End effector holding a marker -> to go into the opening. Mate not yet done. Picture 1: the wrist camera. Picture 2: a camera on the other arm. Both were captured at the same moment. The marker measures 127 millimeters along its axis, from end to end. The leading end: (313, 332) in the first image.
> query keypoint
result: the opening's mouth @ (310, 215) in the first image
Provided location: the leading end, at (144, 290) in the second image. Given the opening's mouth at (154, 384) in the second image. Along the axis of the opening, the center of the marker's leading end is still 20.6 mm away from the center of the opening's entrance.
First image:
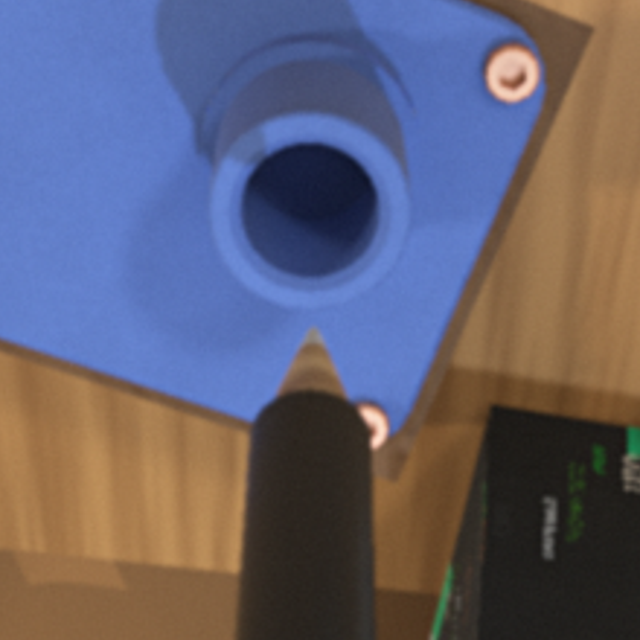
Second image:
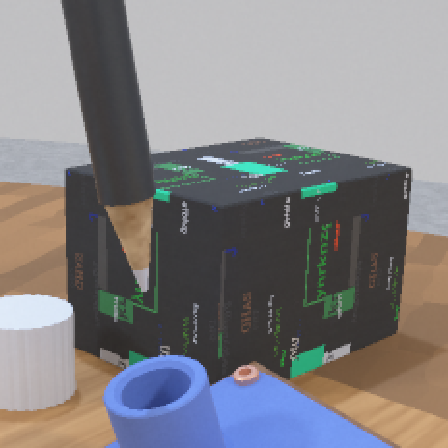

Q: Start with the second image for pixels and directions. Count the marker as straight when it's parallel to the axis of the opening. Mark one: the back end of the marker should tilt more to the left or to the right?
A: left
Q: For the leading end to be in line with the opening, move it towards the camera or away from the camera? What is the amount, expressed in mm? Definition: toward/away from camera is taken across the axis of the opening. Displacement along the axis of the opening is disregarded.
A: 4.2 mm towards
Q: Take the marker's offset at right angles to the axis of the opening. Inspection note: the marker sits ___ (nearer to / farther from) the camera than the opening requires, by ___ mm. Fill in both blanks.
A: Farther from, 4.2 mm
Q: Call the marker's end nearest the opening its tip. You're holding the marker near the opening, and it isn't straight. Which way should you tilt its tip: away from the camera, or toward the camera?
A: away
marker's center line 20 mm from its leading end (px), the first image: (310, 436)
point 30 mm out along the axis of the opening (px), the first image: (308, 317)
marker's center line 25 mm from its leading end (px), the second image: (124, 177)
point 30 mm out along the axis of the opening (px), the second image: (117, 264)
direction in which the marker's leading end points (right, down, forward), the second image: [0.16, 0.87, 0.47]
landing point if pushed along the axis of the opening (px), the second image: (167, 370)
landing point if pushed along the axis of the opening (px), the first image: (314, 262)
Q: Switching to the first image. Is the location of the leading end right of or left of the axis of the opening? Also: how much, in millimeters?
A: 0.6 mm right
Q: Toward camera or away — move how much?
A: 5.6 mm toward the camera.
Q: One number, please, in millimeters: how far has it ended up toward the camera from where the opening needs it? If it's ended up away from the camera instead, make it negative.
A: -5.6 mm
